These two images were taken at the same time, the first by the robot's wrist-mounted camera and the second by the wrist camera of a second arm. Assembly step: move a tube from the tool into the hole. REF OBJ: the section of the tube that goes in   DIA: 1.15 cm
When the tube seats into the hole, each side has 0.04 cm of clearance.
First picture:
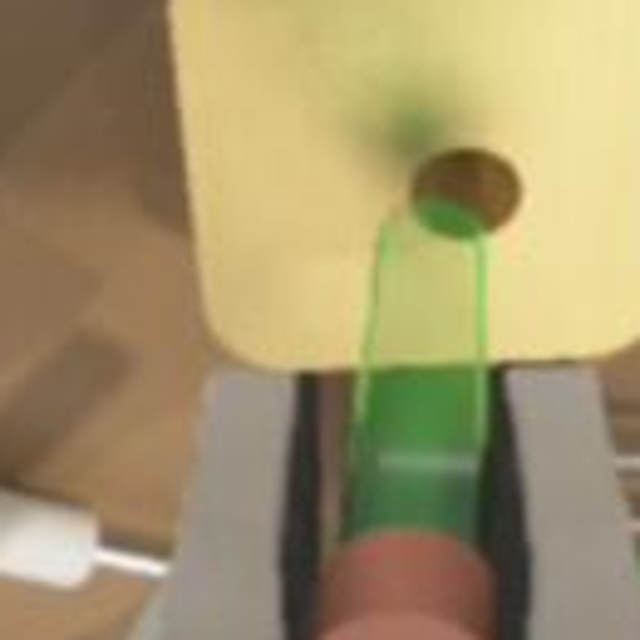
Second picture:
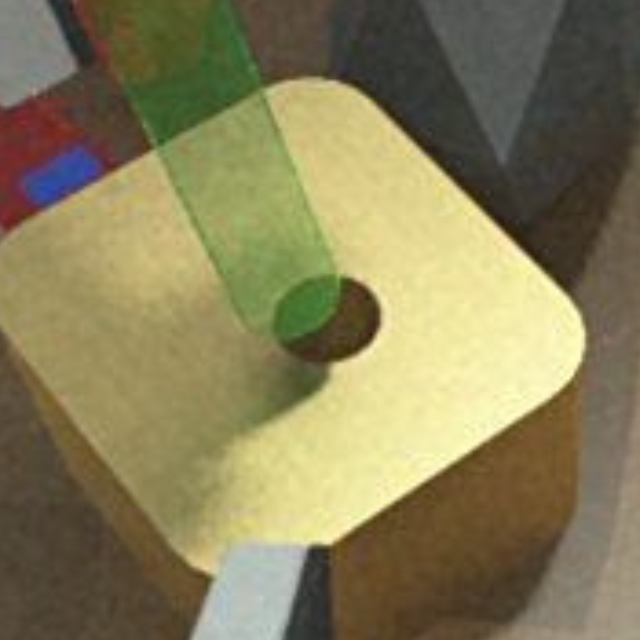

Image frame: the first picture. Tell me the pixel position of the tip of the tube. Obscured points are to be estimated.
(431, 243)
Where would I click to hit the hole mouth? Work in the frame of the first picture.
(466, 195)
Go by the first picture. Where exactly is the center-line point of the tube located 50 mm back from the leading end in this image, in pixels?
(411, 539)
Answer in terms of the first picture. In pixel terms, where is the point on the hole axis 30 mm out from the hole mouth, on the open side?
(488, 384)
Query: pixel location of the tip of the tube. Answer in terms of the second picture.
(291, 301)
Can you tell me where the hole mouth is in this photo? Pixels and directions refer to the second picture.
(327, 318)
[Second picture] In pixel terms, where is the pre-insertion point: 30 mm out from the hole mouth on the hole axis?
(290, 131)
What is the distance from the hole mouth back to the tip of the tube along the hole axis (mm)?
7.3 mm
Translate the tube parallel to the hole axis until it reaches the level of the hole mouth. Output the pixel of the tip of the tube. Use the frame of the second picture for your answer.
(300, 341)
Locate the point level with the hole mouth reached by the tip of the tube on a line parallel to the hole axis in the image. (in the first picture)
(427, 201)
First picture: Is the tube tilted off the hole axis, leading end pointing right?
Yes
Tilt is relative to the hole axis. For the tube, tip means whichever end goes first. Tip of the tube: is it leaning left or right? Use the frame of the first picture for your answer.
Right.
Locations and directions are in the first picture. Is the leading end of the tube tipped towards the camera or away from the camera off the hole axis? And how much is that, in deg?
Away, 10°
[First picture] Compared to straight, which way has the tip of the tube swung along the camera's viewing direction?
Away from the camera
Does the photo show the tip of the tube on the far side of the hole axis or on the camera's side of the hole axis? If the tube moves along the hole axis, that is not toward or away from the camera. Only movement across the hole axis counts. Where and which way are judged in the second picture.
Camera's side
